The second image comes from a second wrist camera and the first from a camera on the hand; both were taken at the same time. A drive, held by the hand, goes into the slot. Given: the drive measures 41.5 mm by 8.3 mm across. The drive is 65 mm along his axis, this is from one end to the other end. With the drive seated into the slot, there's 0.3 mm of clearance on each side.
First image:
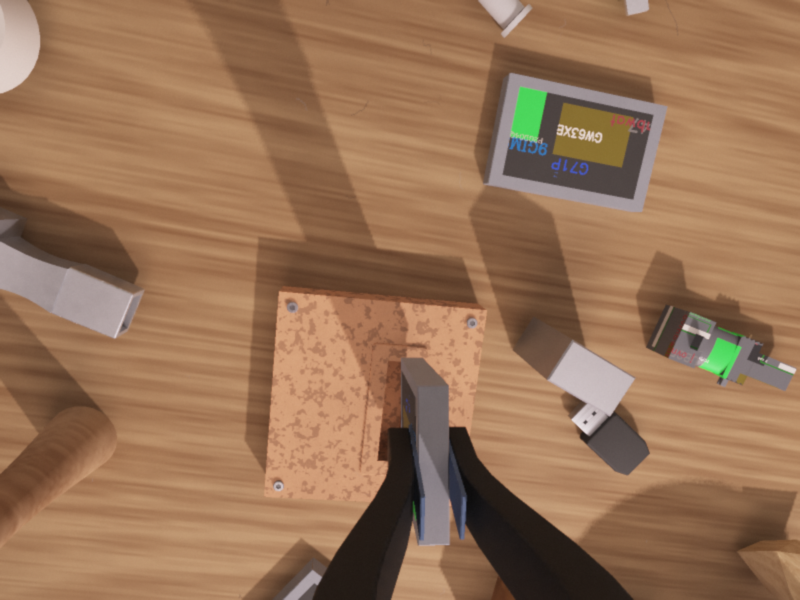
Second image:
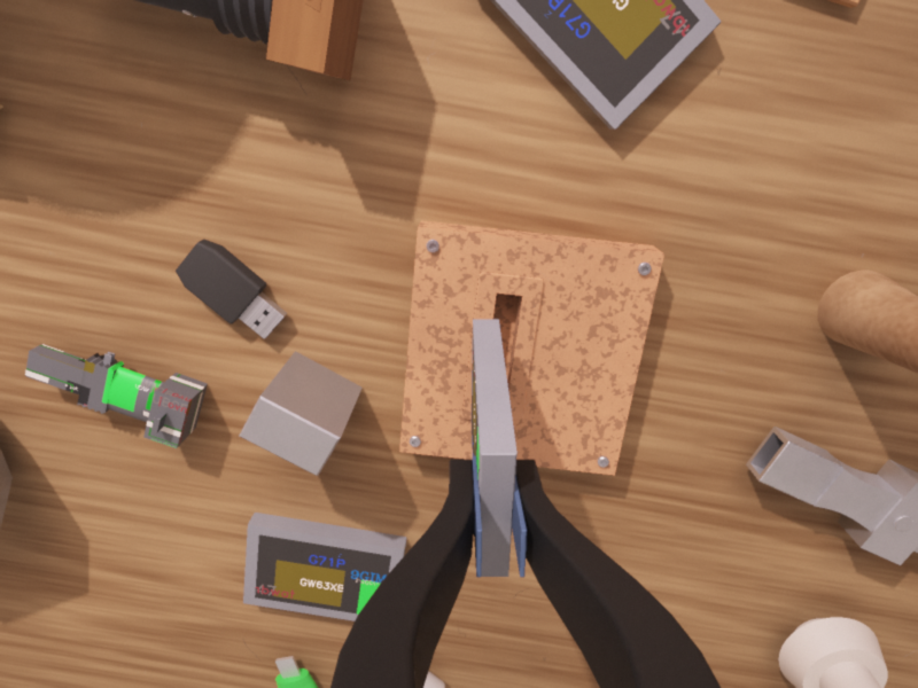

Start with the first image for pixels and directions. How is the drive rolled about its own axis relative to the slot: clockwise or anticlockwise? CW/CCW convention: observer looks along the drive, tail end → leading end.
Anticlockwise
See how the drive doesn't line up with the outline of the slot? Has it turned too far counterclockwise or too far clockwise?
counterclockwise
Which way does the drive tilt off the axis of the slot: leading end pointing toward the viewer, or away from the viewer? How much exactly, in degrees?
Away, 10.0°
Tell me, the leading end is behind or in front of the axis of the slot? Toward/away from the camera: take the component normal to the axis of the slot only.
In front
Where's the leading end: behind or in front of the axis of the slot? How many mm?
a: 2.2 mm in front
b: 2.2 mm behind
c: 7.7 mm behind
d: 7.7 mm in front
a
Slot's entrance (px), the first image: [393, 412]
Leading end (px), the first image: [411, 411]
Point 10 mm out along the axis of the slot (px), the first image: [395, 422]
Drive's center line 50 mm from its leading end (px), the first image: [426, 449]
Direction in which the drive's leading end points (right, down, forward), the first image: [-0.06, 0.00, 1.00]
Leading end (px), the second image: [484, 374]
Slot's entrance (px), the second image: [501, 352]
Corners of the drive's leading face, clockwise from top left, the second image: [472, 319], [498, 319], [494, 423], [470, 423]
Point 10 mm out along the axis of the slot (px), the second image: [502, 363]
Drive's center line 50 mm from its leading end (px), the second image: [492, 477]
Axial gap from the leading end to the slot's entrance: 9.9 mm
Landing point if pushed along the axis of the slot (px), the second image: [483, 362]
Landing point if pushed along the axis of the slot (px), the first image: [408, 402]
